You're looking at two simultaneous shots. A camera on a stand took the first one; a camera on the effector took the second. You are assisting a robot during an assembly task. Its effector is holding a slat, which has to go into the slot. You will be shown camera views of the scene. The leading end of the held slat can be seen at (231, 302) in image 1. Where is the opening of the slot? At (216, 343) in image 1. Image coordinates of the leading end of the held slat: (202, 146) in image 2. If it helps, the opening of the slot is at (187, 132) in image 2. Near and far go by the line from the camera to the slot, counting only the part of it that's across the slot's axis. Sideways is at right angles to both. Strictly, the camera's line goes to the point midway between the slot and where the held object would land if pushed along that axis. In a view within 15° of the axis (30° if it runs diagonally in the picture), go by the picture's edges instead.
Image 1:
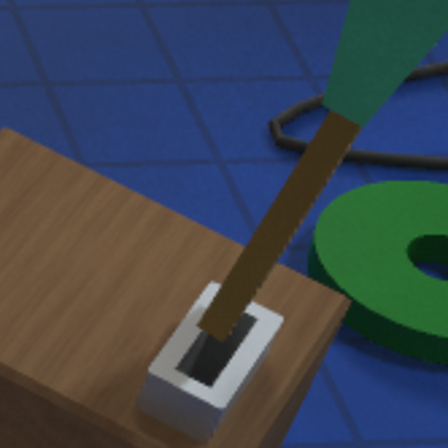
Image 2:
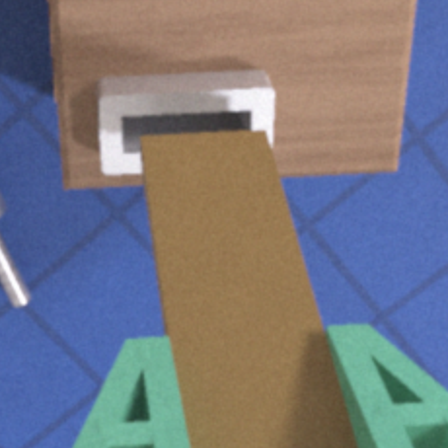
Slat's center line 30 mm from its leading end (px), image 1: (327, 150)
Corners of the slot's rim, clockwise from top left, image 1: (222, 300), (258, 318), (211, 388), (174, 369)
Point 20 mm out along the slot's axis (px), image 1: (264, 238)
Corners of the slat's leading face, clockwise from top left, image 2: (140, 135), (265, 128), (264, 156), (140, 163)
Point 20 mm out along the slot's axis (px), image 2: (203, 195)
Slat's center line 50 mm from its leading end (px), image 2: (253, 384)
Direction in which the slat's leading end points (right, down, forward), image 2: [-0.09, -0.70, 0.71]
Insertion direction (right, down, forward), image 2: [-0.09, -0.61, 0.78]
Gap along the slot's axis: 6.5 mm
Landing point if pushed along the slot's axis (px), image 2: (197, 127)
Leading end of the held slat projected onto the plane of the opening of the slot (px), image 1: (216, 336)
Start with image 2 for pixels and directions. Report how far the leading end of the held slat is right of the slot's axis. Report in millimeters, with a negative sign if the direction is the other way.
1.6
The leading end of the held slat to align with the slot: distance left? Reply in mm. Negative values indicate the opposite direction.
1.6
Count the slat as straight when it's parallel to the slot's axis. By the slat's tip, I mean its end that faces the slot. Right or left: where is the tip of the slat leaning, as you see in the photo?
right
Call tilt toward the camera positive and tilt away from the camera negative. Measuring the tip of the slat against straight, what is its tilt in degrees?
+6°
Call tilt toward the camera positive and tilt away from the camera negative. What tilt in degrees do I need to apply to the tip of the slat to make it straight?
-6°
